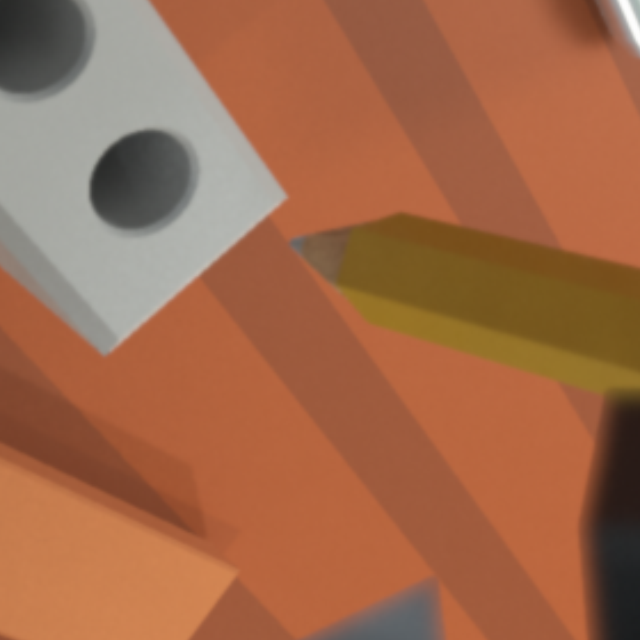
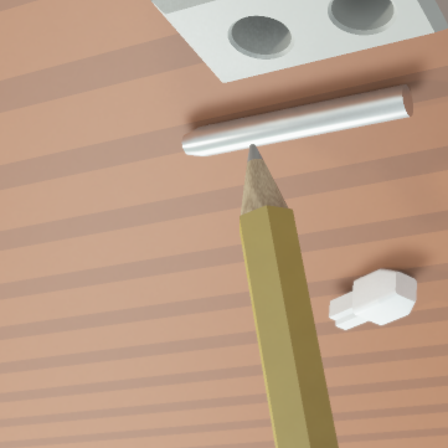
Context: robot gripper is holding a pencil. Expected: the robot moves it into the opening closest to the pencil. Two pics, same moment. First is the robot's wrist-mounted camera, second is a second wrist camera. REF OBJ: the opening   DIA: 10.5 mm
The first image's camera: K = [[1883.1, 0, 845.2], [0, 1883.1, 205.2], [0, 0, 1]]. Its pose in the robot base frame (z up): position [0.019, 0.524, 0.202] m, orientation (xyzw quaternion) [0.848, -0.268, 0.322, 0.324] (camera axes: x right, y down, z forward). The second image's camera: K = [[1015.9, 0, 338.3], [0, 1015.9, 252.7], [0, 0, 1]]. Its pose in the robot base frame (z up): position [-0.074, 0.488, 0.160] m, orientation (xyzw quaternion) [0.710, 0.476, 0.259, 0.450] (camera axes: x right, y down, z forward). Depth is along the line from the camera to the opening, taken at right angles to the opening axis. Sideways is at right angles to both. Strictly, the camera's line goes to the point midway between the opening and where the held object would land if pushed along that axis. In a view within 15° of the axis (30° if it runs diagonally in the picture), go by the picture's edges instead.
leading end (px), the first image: (294, 243)
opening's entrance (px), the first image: (143, 182)
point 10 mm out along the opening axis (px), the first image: (197, 221)
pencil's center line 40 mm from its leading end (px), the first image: (576, 318)
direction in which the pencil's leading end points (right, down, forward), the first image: [-0.74, -0.13, 0.66]
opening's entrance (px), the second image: (261, 38)
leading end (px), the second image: (252, 145)
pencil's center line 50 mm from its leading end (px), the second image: (303, 430)
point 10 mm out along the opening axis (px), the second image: (255, 84)
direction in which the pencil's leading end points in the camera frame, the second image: [-0.19, -0.89, 0.41]
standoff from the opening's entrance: 19.3 mm
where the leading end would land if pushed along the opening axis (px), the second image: (263, 54)
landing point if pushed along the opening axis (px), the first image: (186, 166)
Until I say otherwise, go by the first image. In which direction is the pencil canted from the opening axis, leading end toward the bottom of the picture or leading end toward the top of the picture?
down
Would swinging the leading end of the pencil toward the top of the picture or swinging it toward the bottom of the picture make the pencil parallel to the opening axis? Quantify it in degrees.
up, 11°
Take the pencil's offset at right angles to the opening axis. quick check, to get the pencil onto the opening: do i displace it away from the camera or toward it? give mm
toward the camera, 2.7 mm
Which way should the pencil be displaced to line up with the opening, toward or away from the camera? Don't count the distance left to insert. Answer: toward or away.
toward
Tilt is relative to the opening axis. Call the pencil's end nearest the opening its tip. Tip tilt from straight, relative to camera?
10° away from the camera.
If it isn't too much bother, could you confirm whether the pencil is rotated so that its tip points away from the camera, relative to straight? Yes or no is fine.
Yes
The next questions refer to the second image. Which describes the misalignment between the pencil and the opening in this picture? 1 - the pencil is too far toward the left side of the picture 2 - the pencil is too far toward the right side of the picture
2
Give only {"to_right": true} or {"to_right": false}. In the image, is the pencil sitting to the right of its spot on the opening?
{"to_right": true}
